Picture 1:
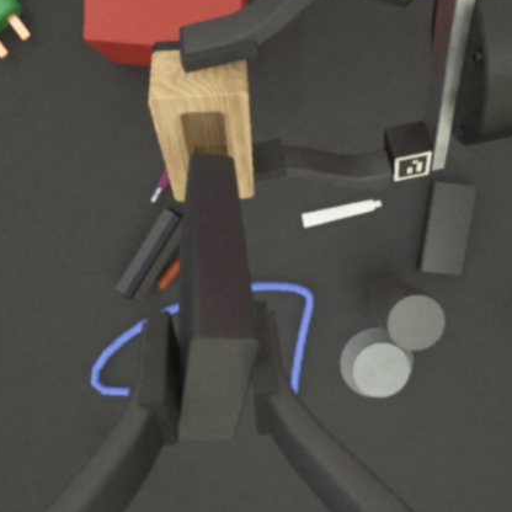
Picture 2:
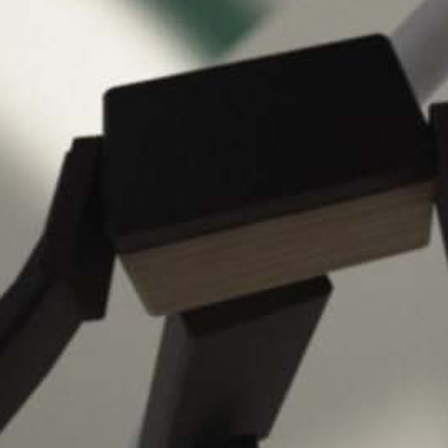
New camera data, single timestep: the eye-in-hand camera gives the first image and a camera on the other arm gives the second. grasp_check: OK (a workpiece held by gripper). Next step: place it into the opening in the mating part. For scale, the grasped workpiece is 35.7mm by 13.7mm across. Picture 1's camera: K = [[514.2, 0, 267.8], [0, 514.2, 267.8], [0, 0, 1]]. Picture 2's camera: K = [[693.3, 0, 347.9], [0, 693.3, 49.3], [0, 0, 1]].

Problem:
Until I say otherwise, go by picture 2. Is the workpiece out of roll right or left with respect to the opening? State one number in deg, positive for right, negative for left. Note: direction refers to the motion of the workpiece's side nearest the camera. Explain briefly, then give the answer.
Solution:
Across its tip, its midline runs from [178, 312] to [323, 266]
Matched to the opening, that would run from [174, 294] to [330, 281]
So it's rolled about 14° right
=> 14
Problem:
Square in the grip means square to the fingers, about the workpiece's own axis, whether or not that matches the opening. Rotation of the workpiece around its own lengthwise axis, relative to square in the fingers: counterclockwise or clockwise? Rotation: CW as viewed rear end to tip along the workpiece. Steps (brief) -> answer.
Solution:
Across its tip, its midline runs from [178, 312] to [323, 266]
Square in the fingers, that would run from [174, 294] to [330, 282]
So it's rolled about 14° clockwise
=> Clockwise
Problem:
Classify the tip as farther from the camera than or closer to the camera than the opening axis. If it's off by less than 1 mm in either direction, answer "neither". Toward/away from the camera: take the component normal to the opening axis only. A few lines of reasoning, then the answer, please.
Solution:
Picture 2: tip at [255, 287], opening at [278, 210]
Picture 1: tip at [205, 203], opening at [207, 154]
Let g be the gap along the axis, d the offset away from picture 2's camera, and s the offset to the right in picture 2
s ≈ -8.1 mm
In picture 2 it looks 15.7 mm out along the axis: 0.55 g - 0.84 d - 0.04 s = 15.7
In picture 1 it looks 15.1 mm out along the axis: 0.74 g + 0.07 d + 0.67 s = 15.1
Solving: g = 27.8 mm, d = -0.1 mm
=> neither
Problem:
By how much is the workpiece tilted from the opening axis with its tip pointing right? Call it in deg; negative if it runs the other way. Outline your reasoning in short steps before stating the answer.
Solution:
Tip at [255, 287]
50 mm back along its center line: [219, 398]
If it were straight, that would be at [277, 373]
The difference has a component of 61.7 px left
At about 3.81 px/mm, that's 61.7 / 3.81 = 16.2 mm
Its rear end leans asin(16.2 / 50) = 19° that way, so its tip points right
=> 19
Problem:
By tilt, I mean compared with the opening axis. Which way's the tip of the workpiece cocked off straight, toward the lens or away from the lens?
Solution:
Away
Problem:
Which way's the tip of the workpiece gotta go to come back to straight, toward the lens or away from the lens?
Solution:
Toward
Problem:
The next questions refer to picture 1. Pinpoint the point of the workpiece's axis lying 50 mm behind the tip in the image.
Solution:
[211, 317]
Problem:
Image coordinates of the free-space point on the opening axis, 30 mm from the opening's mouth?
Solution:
[207, 223]
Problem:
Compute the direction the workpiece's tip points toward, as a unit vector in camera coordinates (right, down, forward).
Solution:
[-0.12, -0.66, 0.75]
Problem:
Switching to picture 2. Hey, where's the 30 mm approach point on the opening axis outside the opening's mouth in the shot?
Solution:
[291, 282]
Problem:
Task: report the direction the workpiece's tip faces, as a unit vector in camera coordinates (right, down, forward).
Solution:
[0.27, -0.78, -0.56]
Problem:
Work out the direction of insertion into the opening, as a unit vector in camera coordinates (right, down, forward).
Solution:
[-0.03, -0.71, -0.70]
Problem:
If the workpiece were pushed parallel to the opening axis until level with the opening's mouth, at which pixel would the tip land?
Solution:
[238, 221]
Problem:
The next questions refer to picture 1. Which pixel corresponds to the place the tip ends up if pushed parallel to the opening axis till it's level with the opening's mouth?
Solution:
[205, 138]
